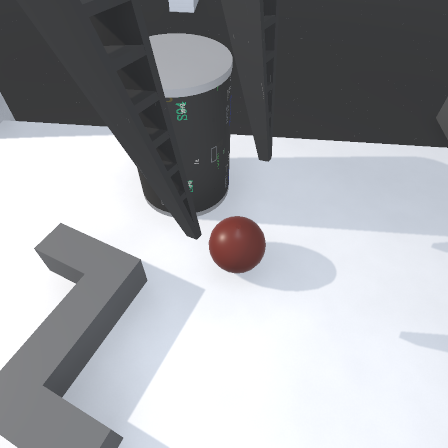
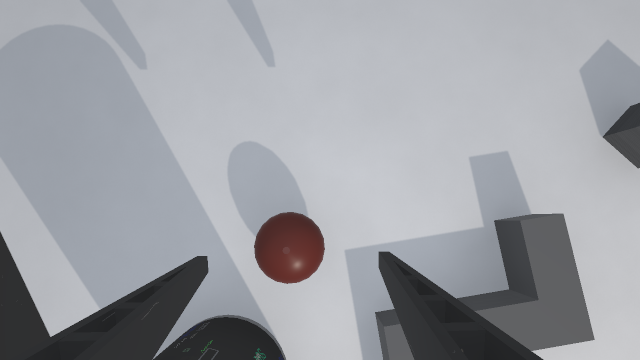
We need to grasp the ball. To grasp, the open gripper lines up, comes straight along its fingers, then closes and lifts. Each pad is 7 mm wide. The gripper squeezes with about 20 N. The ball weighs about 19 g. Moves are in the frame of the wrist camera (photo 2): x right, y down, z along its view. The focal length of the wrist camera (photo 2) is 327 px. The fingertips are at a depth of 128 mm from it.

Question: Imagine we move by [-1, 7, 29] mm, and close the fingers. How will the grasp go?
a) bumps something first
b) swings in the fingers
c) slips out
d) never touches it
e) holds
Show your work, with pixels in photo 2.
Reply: Open fingertips: [226, 262] and [365, 258]
Their height above the table: 44 mm
Way in: clear.
Between the pads: nothing. They close 6 mm short of it.
Answer: d

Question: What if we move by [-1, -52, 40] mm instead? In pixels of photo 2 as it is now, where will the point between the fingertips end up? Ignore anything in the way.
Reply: [298, 141]

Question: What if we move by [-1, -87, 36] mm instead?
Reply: [297, 71]
